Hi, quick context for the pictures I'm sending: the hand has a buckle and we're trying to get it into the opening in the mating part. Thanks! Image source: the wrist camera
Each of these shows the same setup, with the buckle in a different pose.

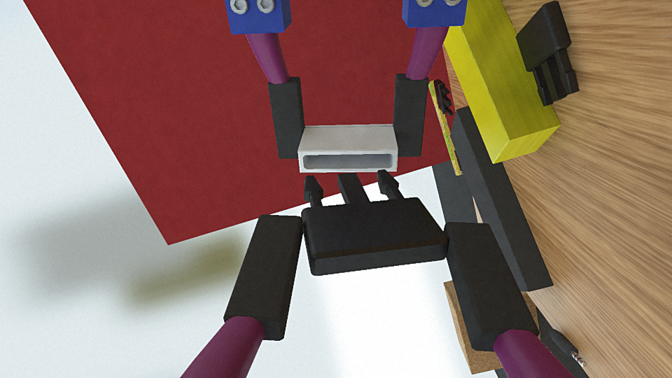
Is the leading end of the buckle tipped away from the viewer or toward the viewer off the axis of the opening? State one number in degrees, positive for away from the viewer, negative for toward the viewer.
2
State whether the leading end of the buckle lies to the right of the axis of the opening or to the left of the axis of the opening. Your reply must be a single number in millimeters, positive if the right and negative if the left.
-0.3
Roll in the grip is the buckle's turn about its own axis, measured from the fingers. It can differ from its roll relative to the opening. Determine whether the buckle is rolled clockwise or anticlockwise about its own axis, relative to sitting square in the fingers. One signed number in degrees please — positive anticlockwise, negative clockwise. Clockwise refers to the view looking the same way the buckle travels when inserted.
0
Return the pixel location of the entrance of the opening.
(347, 161)
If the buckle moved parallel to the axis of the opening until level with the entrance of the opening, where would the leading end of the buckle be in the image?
(346, 162)

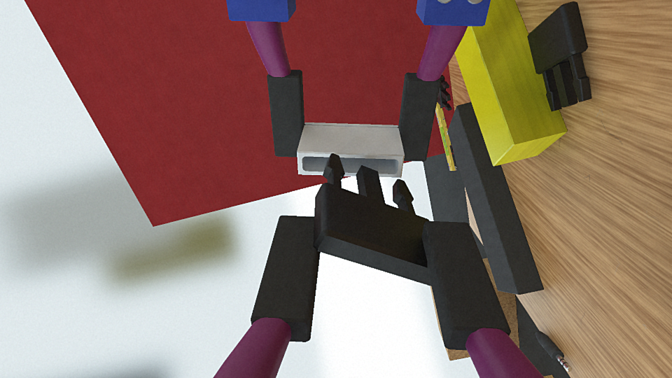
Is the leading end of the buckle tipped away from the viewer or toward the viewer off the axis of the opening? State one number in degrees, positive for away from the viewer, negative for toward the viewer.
0
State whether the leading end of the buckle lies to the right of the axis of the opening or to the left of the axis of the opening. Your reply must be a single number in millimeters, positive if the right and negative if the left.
5.3
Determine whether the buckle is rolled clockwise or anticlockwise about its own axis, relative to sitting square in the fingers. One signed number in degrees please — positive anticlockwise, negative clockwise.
-24
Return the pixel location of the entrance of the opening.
(350, 165)
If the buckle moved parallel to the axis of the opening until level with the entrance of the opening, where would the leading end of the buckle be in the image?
(366, 169)

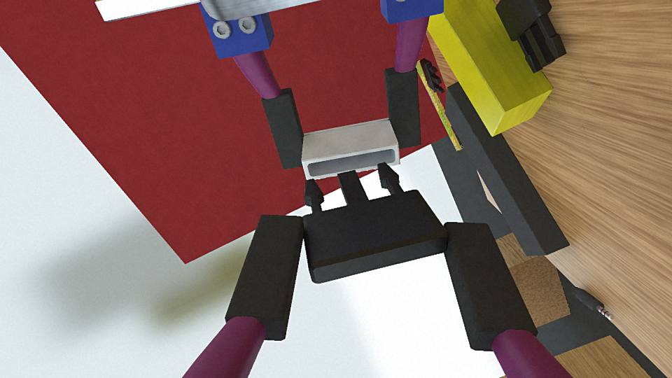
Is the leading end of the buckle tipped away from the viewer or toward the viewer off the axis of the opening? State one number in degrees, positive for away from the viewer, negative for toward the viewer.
1
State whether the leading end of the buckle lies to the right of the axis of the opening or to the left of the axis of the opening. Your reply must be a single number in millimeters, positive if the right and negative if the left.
-2.1
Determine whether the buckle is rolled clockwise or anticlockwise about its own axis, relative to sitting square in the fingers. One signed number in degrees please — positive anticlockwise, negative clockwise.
10
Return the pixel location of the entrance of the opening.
(351, 163)
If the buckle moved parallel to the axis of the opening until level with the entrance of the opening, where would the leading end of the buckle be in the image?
(344, 158)

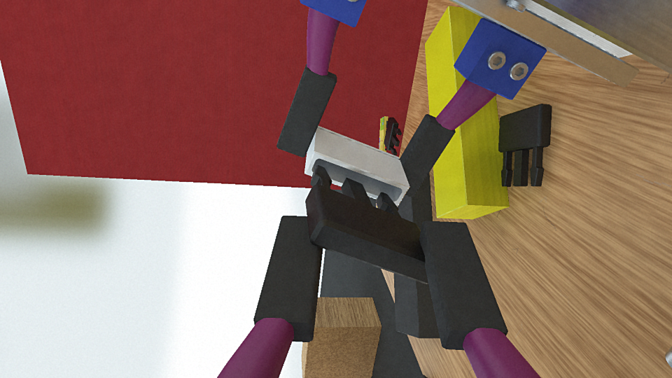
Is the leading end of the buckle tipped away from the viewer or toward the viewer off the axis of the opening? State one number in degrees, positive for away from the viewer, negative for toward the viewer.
5
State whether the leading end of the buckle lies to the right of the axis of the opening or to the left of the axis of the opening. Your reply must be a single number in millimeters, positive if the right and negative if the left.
-2.3
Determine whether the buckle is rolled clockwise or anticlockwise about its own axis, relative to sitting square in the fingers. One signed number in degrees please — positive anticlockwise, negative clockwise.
-26
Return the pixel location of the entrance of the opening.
(357, 180)
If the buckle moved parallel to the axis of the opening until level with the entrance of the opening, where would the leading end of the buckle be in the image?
(351, 183)

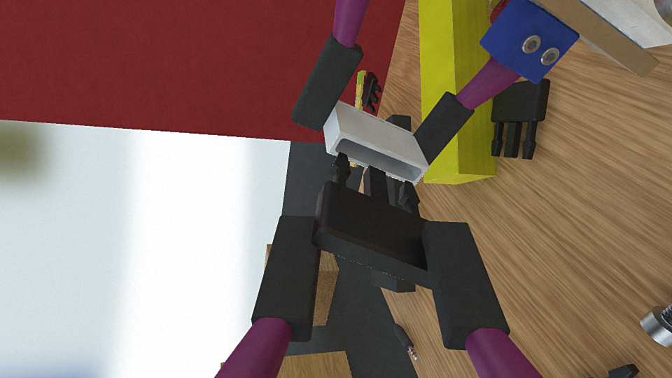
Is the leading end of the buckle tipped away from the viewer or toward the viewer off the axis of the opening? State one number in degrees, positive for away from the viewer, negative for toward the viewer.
8
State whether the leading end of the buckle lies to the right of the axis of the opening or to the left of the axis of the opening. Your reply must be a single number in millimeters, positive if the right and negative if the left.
-2.9
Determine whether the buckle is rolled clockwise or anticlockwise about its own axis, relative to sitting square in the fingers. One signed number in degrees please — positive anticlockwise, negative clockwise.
-24
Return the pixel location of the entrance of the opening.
(380, 160)
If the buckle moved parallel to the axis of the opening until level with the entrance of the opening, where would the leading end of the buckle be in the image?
(372, 168)

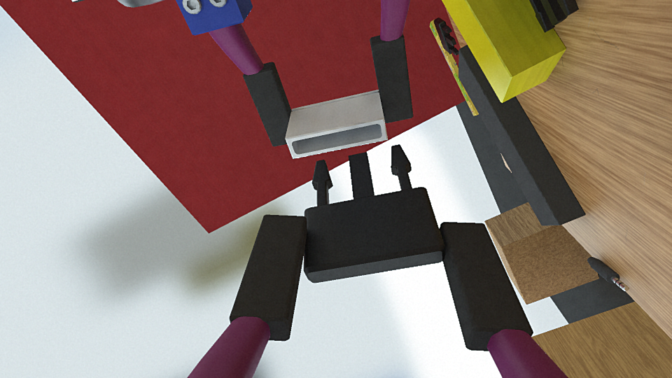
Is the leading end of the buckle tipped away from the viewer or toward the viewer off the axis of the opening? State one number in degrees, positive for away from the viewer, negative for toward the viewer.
-7
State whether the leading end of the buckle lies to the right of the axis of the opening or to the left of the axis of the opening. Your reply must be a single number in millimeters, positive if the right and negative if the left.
7.0
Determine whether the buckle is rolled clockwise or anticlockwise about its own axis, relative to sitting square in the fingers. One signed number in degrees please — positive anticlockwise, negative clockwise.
13
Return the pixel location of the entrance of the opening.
(336, 139)
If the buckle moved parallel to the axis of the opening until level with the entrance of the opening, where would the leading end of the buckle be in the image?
(357, 136)

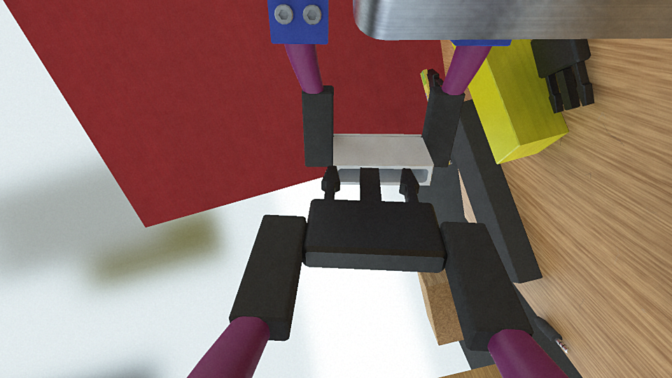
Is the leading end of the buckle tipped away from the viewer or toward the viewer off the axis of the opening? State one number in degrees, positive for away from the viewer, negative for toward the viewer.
2
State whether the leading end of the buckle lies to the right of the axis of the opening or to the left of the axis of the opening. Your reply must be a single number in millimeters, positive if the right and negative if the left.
-4.3
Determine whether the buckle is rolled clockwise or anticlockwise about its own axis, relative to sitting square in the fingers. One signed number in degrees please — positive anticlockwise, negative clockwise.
0
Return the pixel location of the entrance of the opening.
(382, 175)
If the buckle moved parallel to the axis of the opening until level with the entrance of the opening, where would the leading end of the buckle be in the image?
(367, 161)

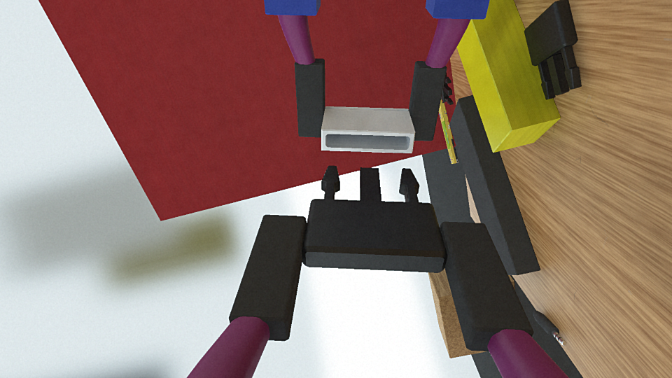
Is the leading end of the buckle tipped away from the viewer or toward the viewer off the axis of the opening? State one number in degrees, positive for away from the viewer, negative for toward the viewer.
0
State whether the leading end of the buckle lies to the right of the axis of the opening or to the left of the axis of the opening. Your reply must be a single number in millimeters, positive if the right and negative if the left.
0.0
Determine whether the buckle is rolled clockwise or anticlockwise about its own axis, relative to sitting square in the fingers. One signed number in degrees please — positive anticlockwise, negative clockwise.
0
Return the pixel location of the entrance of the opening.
(367, 141)
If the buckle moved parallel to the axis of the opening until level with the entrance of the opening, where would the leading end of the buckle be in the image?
(367, 141)
